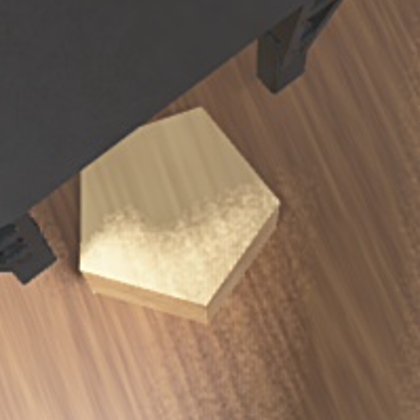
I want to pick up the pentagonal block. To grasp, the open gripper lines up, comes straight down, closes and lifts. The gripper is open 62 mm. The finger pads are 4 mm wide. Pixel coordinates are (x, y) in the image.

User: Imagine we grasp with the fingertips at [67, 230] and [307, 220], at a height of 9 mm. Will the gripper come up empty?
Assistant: No.
